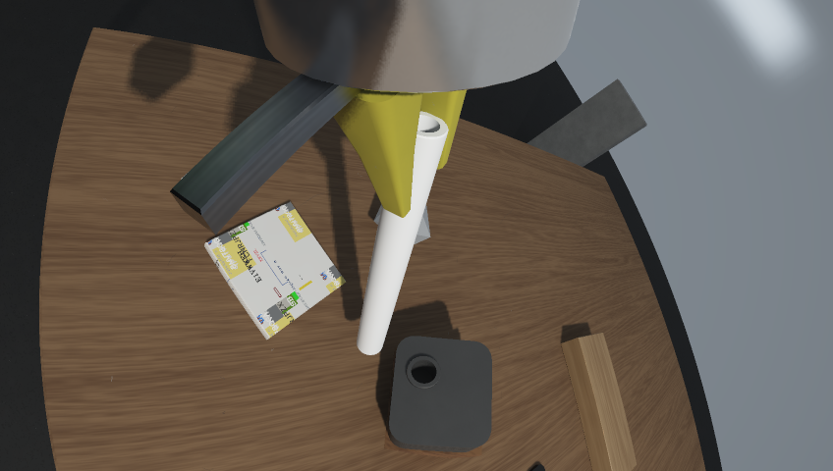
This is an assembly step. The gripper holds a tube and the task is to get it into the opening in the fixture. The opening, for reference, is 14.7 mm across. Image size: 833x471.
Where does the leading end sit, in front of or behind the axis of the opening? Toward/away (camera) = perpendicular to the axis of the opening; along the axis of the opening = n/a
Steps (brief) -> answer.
Leading end at [369, 343], opening at [423, 371]
Gap along the axis ≈ 17.7 mm
Pushed straight in, it lands at [370, 353]
Its miss has a component of 9.8 px away from the viewer
Scale that way ≈ 1.61 px/mm
Offset = 9.8 / 1.61 = 6.1 mm
Final answer: Behind
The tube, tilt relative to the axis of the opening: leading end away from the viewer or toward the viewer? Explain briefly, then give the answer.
If it were straight, the tube would be seen about 21° from end-on
It's seen about 27° from end-on
Its rear end leans 27 - 21 = 6° away from the viewer, so its leading end points toward the viewer
Final answer: Toward
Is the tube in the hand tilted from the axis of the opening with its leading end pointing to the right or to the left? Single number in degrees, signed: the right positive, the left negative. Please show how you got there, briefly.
Leading end at [369, 343]
50 mm back along its center line: [381, 293]
If it were straight, that would be at [368, 302]
The difference has a component of 11.6 px to the right
At about 2.27 px/mm, that's 11.6 / 2.27 = 5.1 mm
Its rear end leans asin(5.1 / 50) = 6° that way, so its leading end points to the left
Final answer: -6
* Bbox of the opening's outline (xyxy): [411, 359, 436, 383]
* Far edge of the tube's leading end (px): [371, 331]
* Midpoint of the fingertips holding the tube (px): [416, 184]
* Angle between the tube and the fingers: 15 deg
